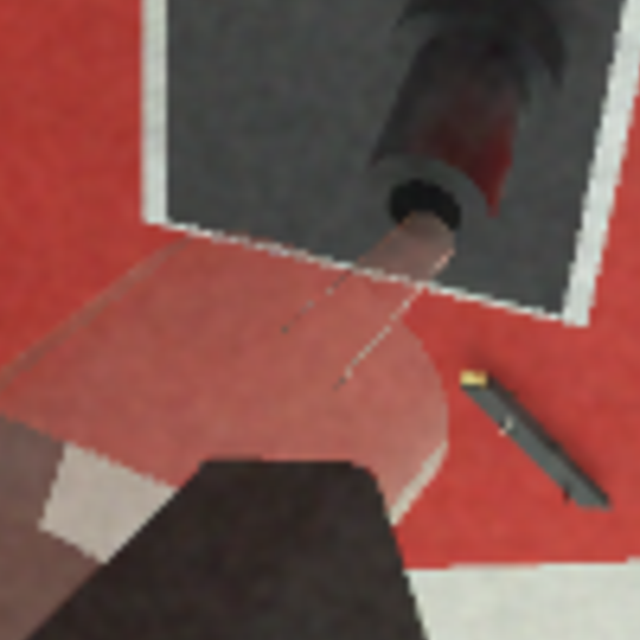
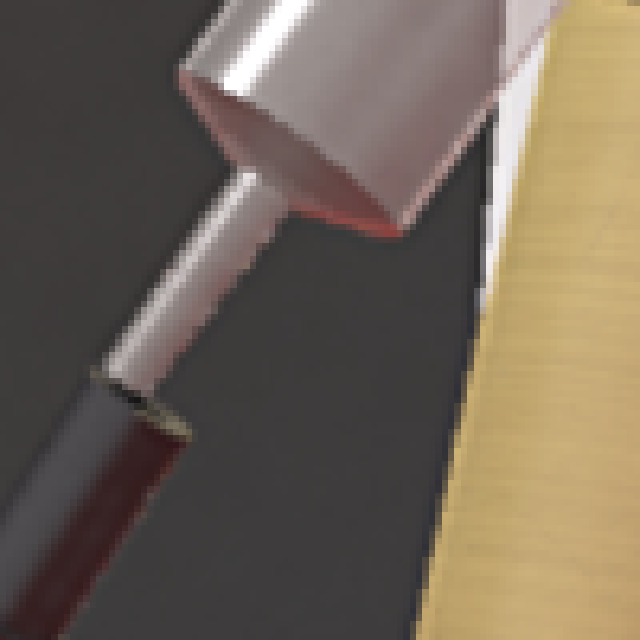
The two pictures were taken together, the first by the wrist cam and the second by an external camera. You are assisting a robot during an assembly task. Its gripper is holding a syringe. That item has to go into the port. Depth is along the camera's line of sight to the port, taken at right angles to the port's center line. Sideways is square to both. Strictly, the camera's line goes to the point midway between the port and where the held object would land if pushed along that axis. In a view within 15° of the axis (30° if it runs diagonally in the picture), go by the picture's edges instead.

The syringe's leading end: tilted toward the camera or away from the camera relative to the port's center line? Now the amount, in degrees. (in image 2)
13 deg toward
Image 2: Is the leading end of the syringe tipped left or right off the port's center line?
Left
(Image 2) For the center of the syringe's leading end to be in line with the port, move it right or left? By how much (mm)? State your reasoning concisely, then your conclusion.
Leading end at [123, 384], port at [140, 403]
Gap along the axis ≈ 0.5 mm
Pushed straight in, it lands at [119, 390]
Its miss has a component of 24.2 px left
Scale that way ≈ 13.71 px/mm
Offset = 24.2 / 13.71 = 1.8 mm
Answer: 1.8 mm right
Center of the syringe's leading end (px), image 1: [429, 236]
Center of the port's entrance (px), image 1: [424, 210]
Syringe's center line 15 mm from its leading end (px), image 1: [330, 336]
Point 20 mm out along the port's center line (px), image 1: [362, 379]
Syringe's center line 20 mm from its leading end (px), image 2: [282, 164]
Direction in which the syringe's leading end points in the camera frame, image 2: [-0.58, 0.81, -0.05]
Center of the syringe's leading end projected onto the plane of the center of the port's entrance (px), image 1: [431, 232]
